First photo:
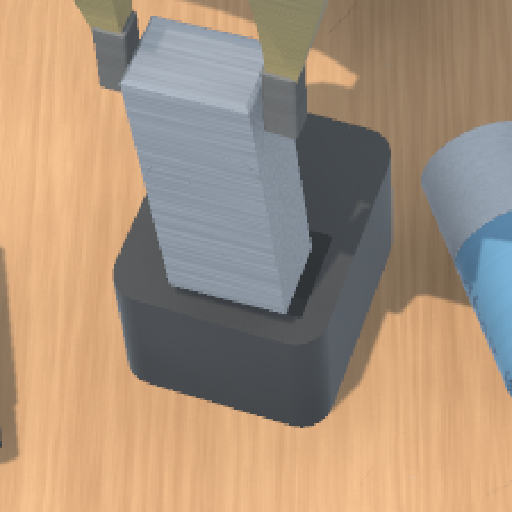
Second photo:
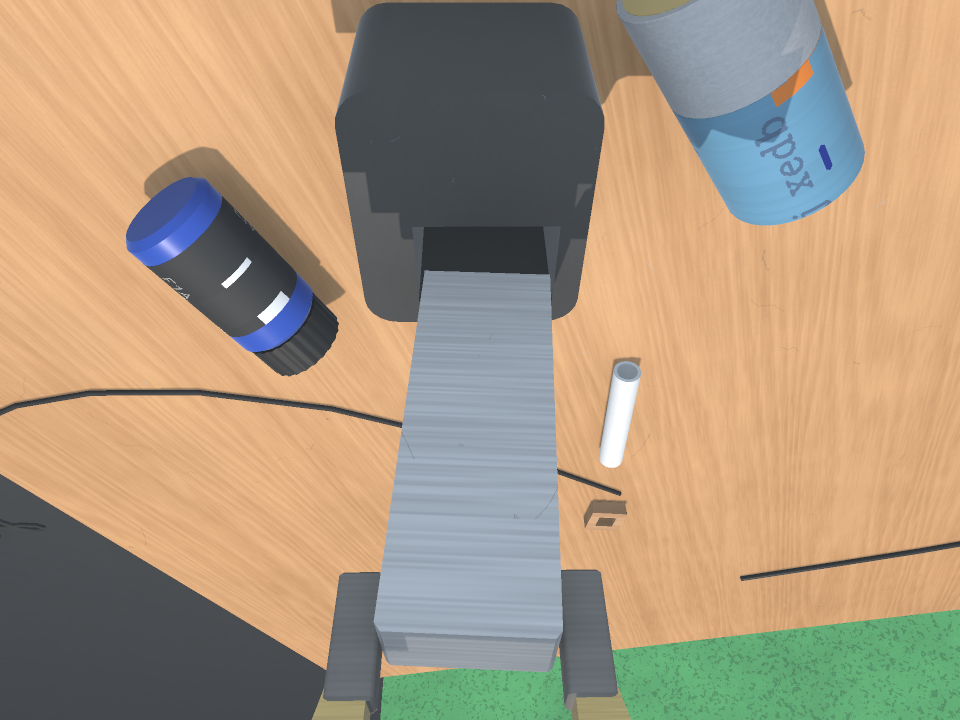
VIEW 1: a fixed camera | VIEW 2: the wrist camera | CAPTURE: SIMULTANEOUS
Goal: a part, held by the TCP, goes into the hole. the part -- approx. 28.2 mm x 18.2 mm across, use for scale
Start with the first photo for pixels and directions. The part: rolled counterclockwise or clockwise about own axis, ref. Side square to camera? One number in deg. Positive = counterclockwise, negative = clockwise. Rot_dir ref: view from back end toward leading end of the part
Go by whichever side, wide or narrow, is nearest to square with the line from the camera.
-30

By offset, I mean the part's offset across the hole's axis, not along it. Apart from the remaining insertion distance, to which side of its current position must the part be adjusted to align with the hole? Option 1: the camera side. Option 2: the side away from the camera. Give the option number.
2

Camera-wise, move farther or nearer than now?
Farther

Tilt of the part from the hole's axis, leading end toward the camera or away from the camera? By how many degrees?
toward, 1°

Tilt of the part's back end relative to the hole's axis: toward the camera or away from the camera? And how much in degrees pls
away, 1°

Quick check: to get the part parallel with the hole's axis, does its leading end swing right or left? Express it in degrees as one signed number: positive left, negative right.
3

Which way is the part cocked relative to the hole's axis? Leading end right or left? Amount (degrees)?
right, 3°
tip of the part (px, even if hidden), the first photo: (241, 268)
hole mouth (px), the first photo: (250, 258)
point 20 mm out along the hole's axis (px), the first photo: (246, 212)
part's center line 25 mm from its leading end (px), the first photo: (229, 208)
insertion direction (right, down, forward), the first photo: [0.02, 0.61, 0.79]
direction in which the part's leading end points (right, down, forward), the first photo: [0.08, 0.62, 0.78]
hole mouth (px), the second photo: (486, 265)
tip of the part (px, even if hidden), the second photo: (486, 298)
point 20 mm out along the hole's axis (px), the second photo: (487, 327)
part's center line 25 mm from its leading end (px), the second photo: (482, 381)
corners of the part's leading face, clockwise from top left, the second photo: (429, 271), (545, 274), (540, 324), (433, 321)
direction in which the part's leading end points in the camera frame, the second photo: [0.04, -0.75, 0.66]
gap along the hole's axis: 5.0 mm
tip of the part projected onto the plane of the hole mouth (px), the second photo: (486, 284)
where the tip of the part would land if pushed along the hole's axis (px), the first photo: (242, 279)
